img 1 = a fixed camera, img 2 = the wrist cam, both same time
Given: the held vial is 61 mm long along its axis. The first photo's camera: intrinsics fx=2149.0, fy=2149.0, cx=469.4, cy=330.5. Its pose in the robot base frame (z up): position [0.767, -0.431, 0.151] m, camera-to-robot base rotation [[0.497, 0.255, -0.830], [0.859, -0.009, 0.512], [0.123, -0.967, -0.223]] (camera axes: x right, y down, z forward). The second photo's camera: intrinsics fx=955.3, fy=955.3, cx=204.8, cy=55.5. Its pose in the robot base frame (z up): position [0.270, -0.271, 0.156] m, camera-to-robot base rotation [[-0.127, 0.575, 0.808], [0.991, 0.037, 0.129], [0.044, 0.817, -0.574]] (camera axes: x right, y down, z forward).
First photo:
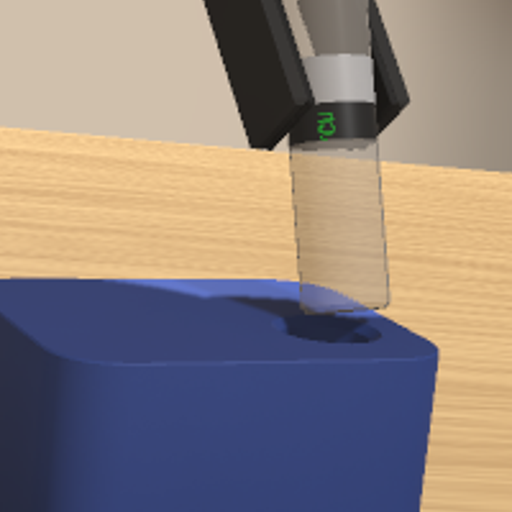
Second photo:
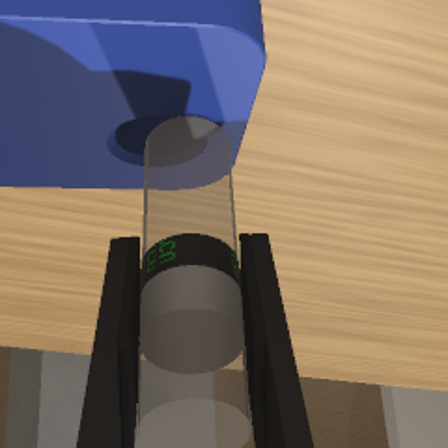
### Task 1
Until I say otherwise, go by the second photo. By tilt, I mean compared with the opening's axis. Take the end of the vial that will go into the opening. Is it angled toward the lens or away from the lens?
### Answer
Away from the lens

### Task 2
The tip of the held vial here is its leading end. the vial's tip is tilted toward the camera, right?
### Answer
no

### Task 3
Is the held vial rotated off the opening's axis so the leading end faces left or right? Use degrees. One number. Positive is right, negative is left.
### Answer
0.9

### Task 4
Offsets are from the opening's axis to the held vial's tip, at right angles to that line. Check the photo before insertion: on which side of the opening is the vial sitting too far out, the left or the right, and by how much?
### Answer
The right, 6 mm

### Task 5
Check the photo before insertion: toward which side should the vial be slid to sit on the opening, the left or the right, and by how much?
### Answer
The left, 6 mm

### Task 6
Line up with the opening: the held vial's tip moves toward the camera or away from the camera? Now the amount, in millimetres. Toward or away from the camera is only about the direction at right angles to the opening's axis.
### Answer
Away, 3 mm

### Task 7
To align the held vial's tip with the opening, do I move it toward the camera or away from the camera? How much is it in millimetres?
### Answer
Away, 3 mm
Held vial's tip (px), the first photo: [346, 310]
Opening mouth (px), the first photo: [326, 329]
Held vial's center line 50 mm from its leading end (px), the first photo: [325, 38]
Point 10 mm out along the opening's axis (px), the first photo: [332, 275]
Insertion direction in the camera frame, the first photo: [-0.12, 0.97, 0.22]
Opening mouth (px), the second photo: [157, 142]
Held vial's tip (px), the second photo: [187, 145]
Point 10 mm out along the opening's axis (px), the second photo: [158, 188]
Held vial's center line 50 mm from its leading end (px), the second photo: [192, 366]
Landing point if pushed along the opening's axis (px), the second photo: [186, 134]
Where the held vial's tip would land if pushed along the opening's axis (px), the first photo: [345, 323]
